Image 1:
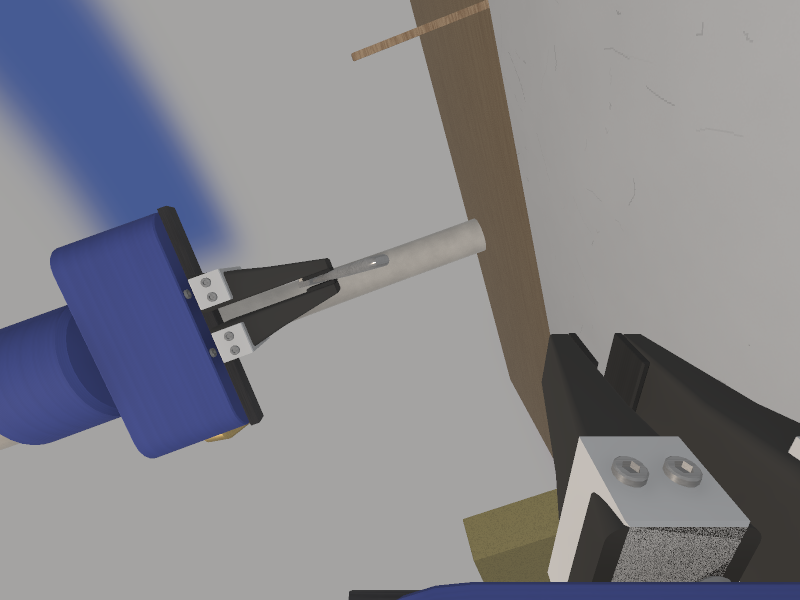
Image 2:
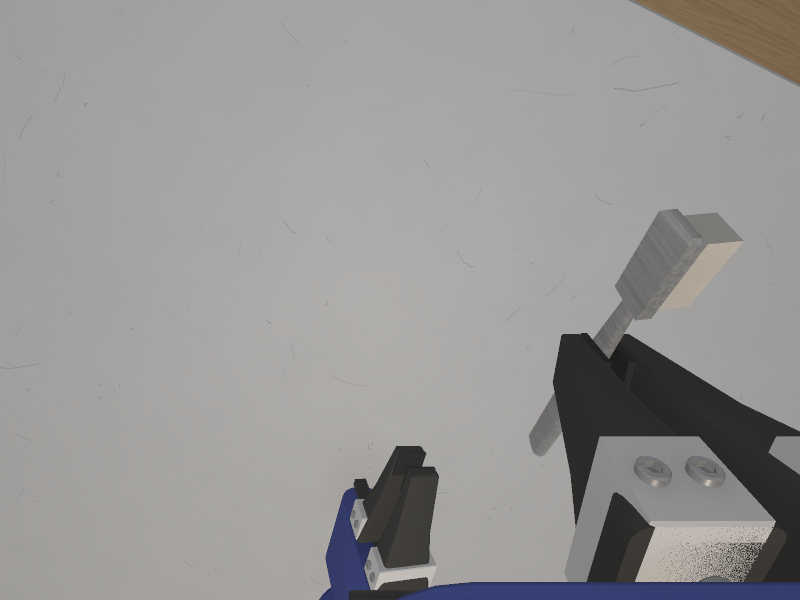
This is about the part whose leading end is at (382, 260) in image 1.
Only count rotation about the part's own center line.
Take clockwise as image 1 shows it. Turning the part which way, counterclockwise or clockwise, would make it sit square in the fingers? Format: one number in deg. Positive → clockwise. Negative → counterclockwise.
-7
